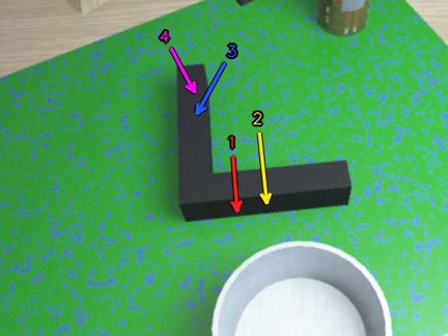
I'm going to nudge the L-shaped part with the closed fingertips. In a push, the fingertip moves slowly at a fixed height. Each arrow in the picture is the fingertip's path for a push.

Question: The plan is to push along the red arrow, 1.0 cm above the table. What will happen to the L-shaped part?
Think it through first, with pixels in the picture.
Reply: The push goes from [233, 157] to [237, 210].
In the picture, it goes mostly down.
The center of mass is at [232, 161].
The push's line passes through the center of mass.
Pushing down, through the center of mass, slides it with almost no turn.
Answer: It slides along with almost no turn.
